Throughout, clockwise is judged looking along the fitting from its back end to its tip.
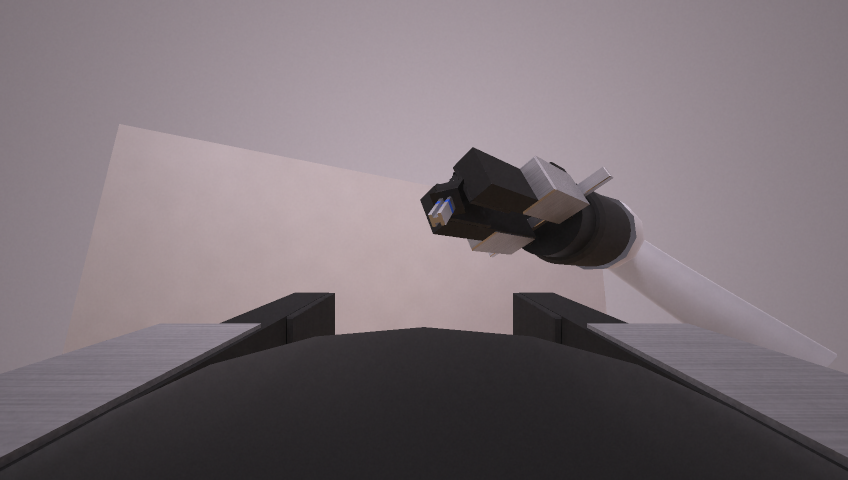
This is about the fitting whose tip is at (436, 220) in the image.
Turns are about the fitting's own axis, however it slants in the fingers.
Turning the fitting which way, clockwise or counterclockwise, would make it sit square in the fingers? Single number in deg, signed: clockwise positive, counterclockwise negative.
29

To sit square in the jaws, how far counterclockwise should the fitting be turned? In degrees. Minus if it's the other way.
-29

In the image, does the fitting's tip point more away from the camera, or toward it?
Toward
